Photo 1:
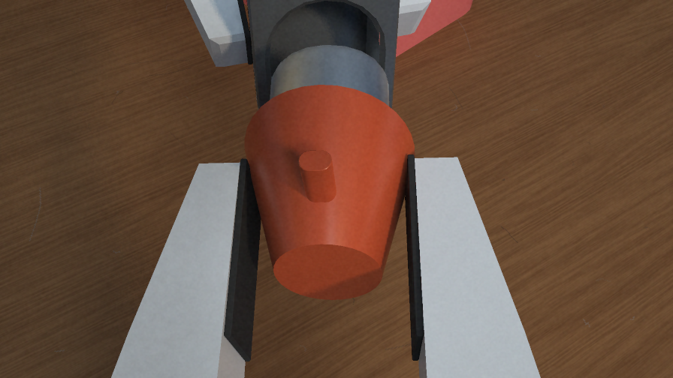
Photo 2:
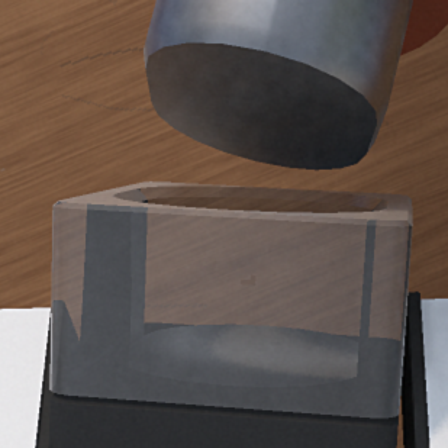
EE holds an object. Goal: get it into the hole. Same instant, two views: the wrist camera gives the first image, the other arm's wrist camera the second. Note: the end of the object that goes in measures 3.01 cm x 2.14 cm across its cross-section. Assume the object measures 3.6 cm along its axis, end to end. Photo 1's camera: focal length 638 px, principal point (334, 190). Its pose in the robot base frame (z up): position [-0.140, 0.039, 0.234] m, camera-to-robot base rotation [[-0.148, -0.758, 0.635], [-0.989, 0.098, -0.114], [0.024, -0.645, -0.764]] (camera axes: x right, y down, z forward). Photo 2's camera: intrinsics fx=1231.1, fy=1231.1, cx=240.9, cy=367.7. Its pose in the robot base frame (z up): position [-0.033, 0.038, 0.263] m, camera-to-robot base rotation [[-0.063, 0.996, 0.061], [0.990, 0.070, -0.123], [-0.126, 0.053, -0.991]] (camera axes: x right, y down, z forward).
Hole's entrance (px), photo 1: (326, 75)
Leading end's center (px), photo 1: (331, 95)
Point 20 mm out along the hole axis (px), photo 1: (342, 135)
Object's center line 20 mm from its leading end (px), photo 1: (329, 188)
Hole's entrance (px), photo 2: (255, 197)
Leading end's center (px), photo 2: (259, 113)
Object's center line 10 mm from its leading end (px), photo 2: (286, 9)
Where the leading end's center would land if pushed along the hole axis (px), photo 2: (255, 197)
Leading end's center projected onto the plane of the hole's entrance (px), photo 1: (326, 74)
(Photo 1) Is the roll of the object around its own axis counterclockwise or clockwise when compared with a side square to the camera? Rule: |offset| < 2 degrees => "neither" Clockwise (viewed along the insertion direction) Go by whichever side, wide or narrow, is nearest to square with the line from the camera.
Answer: Counterclockwise
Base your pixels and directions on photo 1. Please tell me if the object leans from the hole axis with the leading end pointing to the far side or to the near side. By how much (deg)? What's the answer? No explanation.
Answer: 18.1 degrees to the near side
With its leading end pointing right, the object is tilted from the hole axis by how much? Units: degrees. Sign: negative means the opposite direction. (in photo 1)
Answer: 13.0
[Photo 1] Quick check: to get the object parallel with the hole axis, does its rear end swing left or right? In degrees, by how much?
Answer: 13.0 degrees right
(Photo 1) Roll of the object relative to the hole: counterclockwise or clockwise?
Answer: Counterclockwise
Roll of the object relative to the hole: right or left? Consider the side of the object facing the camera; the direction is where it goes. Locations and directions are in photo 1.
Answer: Left
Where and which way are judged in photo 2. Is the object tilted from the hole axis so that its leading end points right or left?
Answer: Left
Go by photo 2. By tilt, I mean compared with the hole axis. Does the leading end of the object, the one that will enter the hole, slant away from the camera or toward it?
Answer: toward
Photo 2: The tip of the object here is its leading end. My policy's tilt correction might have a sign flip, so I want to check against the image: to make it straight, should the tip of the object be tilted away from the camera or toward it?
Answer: The tip should be tilted away from the camera.
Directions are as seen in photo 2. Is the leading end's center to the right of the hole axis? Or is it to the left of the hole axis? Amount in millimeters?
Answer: 0.0 mm
